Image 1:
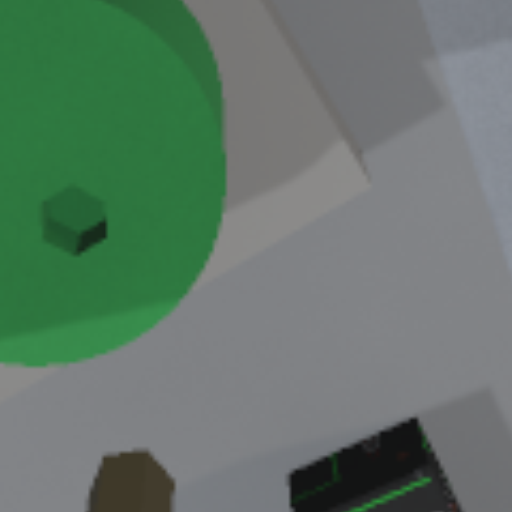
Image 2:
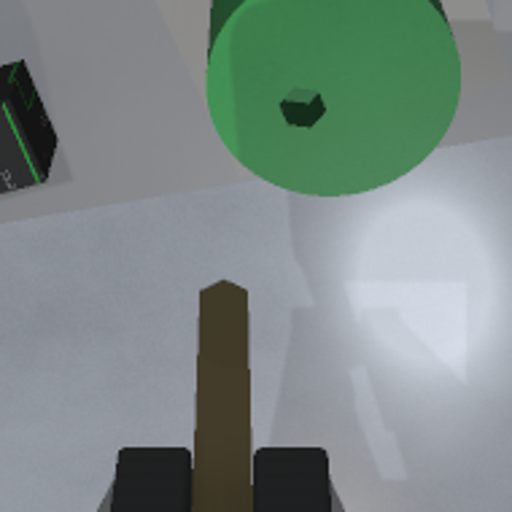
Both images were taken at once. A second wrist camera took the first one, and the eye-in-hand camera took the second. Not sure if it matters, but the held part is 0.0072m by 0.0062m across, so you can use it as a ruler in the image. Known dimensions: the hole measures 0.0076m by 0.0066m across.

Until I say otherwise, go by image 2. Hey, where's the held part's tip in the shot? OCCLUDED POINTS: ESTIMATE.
x=224, y=299

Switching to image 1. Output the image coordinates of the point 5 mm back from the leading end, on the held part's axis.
x=129, y=508

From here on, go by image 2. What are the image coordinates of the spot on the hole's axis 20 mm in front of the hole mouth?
x=308, y=170

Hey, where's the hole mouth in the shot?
x=302, y=107

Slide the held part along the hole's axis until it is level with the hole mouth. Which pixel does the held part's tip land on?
x=228, y=139

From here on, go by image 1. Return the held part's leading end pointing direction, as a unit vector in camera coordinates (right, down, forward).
[0.01, -0.31, 0.95]

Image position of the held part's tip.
x=131, y=484

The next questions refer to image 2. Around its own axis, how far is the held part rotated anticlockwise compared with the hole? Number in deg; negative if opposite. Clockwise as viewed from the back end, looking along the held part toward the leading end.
-22.1

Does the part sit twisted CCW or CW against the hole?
It sits twisted 22.1° CW.

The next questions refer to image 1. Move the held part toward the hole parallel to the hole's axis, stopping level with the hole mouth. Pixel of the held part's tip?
x=147, y=320

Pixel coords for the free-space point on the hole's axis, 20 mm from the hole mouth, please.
x=59, y=277

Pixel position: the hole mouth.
x=73, y=220

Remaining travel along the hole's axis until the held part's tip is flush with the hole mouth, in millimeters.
44 mm

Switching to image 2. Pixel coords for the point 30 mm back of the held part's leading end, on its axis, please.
x=223, y=462

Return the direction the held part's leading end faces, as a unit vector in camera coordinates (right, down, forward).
[-0.02, -0.49, 0.87]

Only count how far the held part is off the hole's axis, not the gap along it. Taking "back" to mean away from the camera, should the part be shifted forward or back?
forward

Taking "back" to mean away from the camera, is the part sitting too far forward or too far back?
too far back

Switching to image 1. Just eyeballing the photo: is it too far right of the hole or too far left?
It's too far right.
